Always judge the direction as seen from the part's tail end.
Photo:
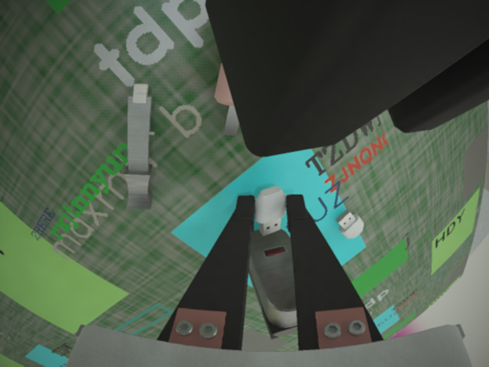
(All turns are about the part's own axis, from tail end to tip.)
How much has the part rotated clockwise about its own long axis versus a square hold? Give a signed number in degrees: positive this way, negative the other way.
-29
